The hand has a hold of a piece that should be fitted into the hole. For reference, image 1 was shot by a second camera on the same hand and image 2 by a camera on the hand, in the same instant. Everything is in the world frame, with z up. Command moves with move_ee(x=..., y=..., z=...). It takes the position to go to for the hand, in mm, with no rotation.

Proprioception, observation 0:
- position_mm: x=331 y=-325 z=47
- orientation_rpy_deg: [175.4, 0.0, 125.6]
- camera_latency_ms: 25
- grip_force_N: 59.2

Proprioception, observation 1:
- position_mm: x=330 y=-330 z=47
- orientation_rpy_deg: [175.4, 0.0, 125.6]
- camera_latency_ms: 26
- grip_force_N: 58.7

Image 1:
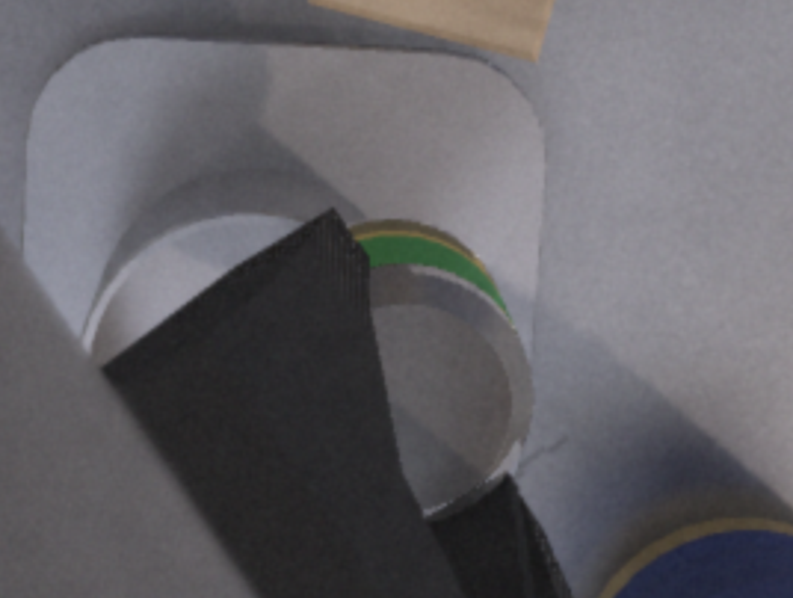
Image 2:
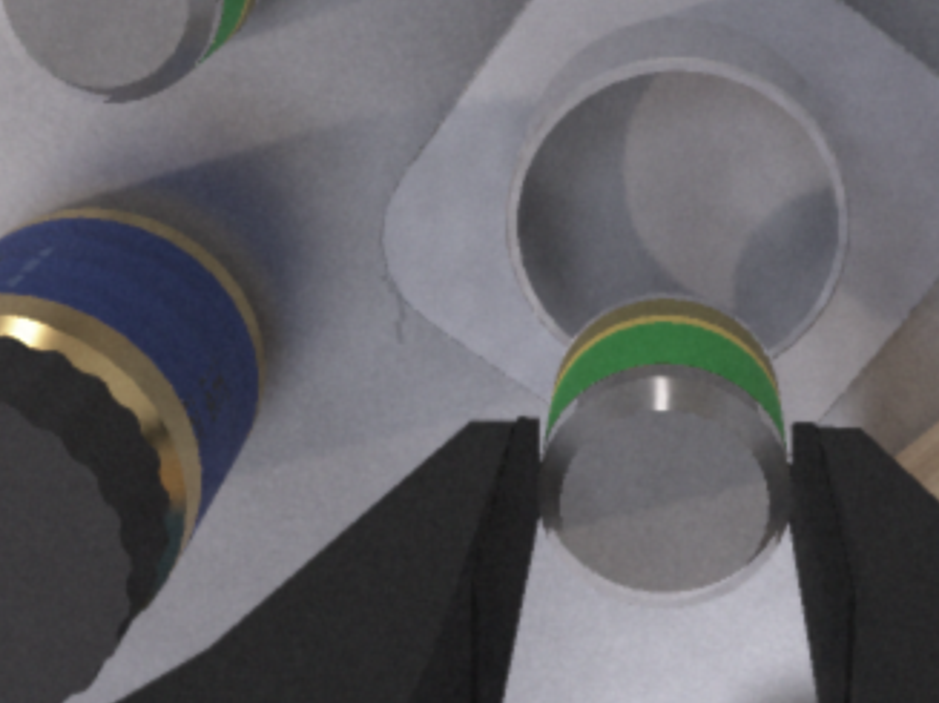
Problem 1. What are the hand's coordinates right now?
x=330 y=-330 z=47

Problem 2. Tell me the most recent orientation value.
[175.4, 0.0, 125.6]

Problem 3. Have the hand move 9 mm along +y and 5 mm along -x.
move_ee(x=325, y=-321, z=47)

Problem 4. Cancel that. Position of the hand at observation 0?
x=331 y=-325 z=47
